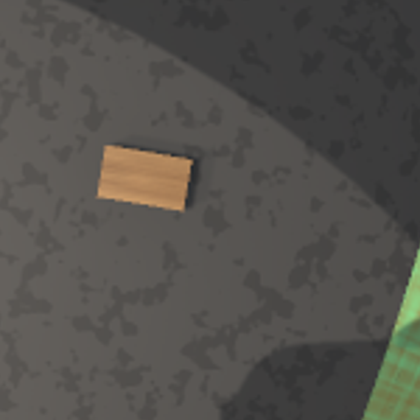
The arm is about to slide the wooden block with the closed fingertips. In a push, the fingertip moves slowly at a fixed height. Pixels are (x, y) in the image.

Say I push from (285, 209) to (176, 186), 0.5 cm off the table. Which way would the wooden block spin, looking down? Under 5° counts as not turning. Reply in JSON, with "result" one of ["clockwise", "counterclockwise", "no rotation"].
{"result": "no rotation"}
